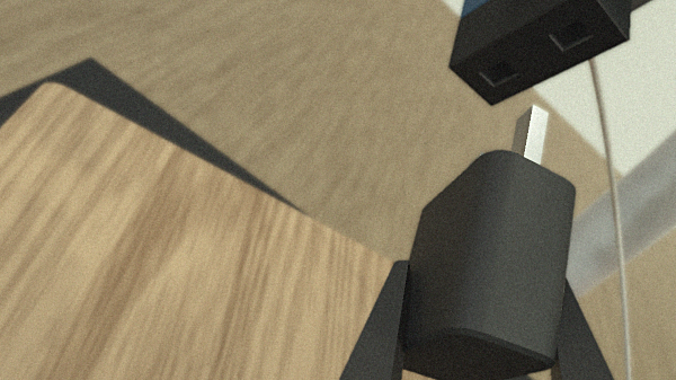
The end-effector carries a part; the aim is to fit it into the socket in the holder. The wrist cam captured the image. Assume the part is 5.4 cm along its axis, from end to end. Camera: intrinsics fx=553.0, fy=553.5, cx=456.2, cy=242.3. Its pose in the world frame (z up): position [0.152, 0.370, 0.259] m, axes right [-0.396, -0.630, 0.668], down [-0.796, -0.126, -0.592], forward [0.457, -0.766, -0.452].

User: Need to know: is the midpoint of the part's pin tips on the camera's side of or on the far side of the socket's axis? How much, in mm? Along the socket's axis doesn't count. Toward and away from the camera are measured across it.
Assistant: far side, 3.0 mm
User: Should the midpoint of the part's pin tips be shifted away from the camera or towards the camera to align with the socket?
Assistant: towards
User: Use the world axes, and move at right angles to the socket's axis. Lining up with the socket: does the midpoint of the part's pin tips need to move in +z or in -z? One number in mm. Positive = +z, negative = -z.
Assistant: +4.0
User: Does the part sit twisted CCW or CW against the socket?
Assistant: It sits twisted 19° CCW.
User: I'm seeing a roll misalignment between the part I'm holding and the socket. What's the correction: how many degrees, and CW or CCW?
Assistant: 19° CW
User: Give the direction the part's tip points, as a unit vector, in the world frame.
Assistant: [0.82, -0.35, 0.45]
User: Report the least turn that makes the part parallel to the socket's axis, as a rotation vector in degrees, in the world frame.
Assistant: [0, 1, 1]
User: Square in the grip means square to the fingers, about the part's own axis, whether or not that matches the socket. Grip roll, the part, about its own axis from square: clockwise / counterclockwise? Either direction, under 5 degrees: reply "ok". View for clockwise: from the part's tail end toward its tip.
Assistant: clockwise
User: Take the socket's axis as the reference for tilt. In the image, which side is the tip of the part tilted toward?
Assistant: Right
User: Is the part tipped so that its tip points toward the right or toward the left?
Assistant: Its tip points toward the right.
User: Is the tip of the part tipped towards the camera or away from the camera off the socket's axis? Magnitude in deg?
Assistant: 0 degrees
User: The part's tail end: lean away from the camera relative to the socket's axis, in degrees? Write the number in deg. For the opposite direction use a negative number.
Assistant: 0
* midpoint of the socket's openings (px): (532,55)
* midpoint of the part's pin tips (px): (505,138)
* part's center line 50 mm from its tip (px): (464,343)
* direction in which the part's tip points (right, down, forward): [0.20, -0.87, 0.44]
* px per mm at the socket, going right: 4.1
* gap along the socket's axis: 23.9 mm
